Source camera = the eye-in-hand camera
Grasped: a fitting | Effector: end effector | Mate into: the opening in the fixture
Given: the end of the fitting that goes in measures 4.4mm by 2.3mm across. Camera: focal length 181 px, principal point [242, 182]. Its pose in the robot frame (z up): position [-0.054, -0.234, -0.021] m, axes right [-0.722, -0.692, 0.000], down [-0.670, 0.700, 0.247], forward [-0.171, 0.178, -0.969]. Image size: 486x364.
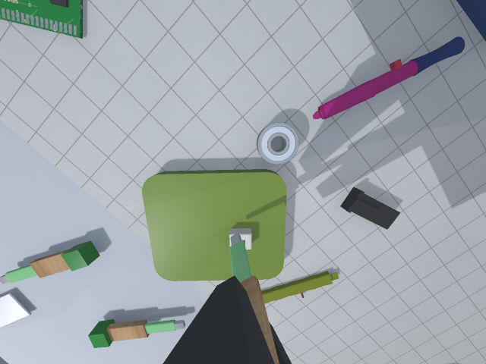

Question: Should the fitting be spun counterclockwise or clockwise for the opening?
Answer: Clockwise
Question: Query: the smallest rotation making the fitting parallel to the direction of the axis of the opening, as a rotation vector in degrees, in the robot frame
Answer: [2, 14, 0]
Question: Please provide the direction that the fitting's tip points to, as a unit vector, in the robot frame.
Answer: [0.25, -0.04, -0.97]
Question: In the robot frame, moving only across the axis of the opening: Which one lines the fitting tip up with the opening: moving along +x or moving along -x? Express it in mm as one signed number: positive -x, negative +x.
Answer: 5.6
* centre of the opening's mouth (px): [240, 242]
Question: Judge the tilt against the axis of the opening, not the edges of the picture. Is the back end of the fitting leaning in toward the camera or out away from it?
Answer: away
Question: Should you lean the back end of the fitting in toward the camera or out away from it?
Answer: toward
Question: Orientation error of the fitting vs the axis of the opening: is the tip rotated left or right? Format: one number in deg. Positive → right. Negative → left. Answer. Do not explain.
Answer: -9
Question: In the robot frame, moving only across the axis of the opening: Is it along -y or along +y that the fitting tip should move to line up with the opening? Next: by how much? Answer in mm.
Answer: 2.2 mm +y
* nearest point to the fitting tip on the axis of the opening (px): [240, 245]
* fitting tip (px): [235, 235]
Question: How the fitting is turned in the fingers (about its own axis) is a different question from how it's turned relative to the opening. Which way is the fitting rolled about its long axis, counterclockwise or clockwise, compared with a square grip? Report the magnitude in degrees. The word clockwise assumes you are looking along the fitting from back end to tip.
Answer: Can't tell exactly from this view: probably between 25° clockwise and 5° counterclockwise. I'd look again from closer, or from another side.
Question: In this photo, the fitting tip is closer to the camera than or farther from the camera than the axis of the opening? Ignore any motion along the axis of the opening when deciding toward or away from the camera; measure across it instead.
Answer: closer
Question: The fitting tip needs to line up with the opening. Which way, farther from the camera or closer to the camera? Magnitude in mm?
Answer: 5.3 mm farther
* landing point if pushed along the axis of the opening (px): [235, 232]
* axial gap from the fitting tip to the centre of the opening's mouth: 3.0 mm
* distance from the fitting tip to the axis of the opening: 6.0 mm
